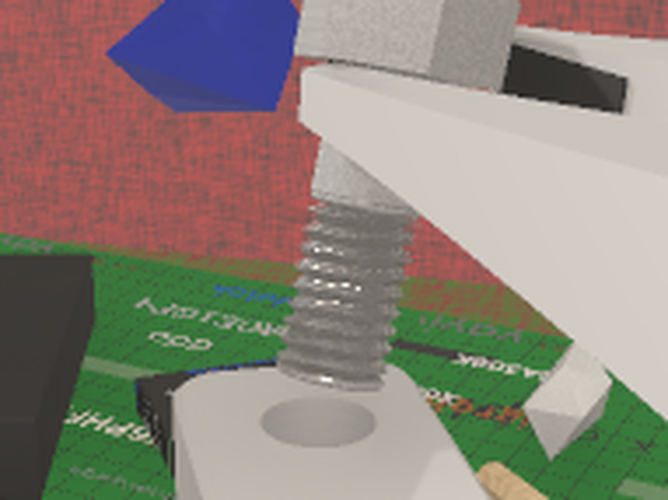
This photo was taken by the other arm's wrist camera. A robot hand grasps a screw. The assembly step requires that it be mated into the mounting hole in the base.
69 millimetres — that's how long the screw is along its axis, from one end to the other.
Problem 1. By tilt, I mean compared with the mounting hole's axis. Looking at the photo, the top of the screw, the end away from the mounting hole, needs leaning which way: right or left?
left
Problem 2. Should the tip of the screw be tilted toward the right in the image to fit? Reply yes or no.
yes
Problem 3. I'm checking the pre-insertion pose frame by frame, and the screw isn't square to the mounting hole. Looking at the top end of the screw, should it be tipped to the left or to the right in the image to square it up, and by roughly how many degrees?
To the left, about 11°
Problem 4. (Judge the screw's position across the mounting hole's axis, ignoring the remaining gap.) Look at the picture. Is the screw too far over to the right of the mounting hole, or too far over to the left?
right
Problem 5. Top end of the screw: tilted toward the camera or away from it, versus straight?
Away
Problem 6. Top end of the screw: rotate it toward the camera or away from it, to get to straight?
Toward
